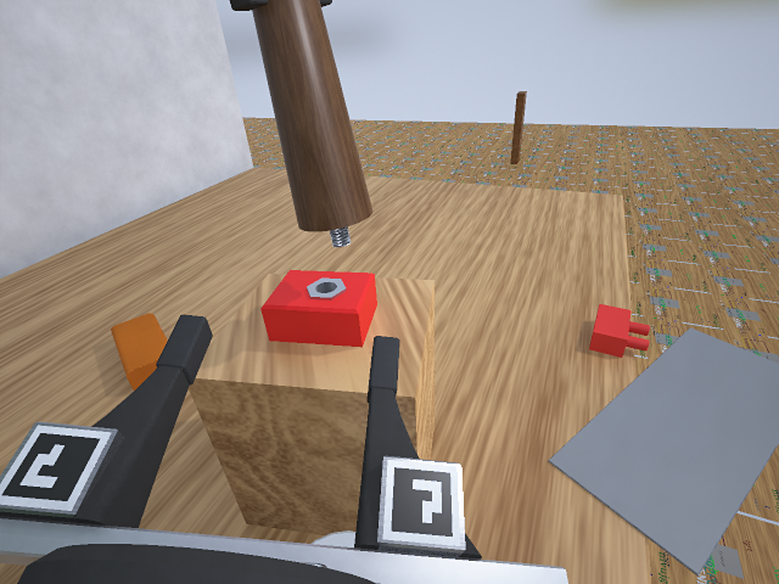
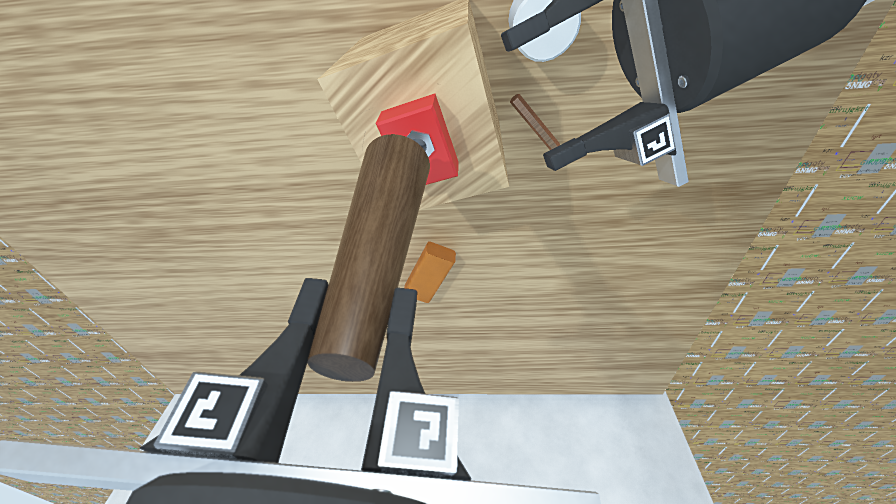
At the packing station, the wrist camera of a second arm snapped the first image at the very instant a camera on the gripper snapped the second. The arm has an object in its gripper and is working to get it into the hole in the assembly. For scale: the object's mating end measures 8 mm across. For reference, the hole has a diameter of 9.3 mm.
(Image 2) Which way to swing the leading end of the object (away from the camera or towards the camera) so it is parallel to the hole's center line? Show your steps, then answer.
If it were straight, the object would be seen about 27° from end-on
It's seen about 35° from end-on
Its rear end leans 35 - 27 = 8° away from the camera, so its leading end points towards the camera
Final answer: Away
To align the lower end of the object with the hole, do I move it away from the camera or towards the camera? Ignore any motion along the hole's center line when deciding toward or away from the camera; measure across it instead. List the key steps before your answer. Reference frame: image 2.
Image 2: leading end at (401, 149), hole at (418, 146)
Image 1: leading end at (341, 244), hole at (326, 287)
Let g be the gap along the axis, d the offset away from image 2's camera, and s the offset to the right in image 2
s ≈ -7.7 mm
In image 2 it looks 3.6 mm out along the axis: 0.43 g + 0.9 d + 0.04 s = 3.6
In image 1 it looks 16.6 mm out along the axis: 0.86 g + 0.43 d - 0.26 s = 16.6
Solving: g = 19.4 mm, d = -5.0 mm
Final answer: Away
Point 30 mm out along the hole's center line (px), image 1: (315, 223)
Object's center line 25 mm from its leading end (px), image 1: (327, 184)
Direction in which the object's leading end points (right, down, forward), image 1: [0.17, 0.88, 0.45]
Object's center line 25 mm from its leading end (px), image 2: (392, 182)
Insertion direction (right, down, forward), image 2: [0.05, -0.65, 0.76]
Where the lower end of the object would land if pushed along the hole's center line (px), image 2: (406, 133)
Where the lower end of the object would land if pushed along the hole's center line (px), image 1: (347, 284)
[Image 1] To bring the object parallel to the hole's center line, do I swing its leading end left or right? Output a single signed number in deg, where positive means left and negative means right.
5
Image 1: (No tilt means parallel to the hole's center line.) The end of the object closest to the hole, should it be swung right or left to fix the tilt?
It should be swung left.
